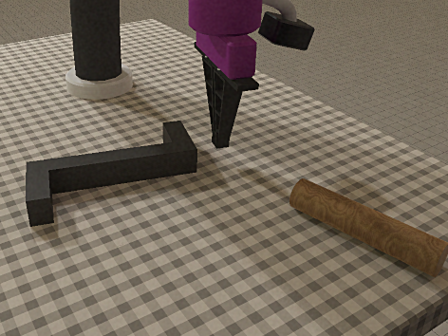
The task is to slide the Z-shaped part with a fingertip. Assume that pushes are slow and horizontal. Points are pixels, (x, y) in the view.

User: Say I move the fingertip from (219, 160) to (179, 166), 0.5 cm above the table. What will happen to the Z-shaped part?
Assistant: It slides along with almost no turn.
